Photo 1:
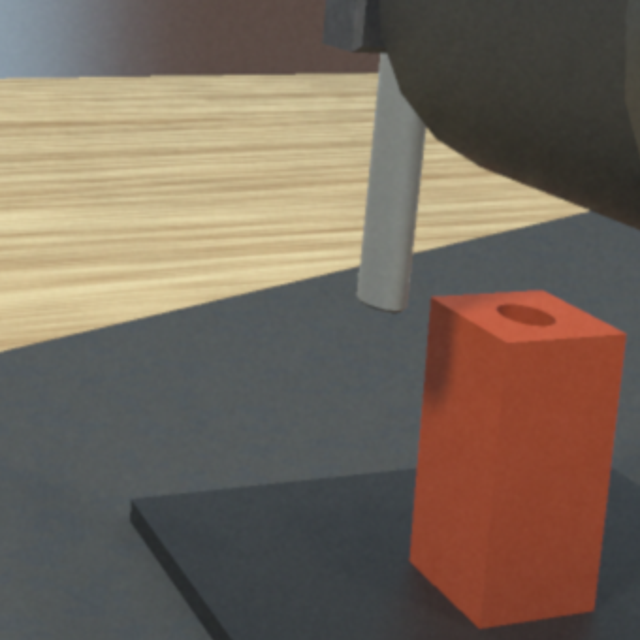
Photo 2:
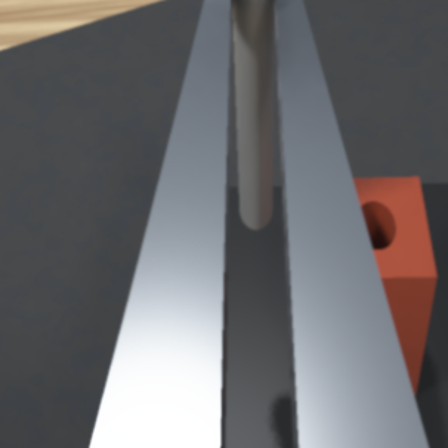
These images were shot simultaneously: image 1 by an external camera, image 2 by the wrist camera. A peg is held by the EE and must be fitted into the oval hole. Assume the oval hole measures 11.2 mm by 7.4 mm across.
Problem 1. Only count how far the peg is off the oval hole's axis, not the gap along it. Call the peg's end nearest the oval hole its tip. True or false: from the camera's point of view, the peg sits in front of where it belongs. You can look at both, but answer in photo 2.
False

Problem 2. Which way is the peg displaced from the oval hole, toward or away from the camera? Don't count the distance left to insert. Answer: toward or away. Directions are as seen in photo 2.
away

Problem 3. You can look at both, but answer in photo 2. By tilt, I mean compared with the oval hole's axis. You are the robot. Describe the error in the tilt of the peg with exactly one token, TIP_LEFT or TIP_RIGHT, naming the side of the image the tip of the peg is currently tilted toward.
TIP_LEFT

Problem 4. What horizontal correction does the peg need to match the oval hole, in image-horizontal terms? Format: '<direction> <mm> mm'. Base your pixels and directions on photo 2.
right 22.0 mm

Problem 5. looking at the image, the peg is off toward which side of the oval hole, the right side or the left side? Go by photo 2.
the left side
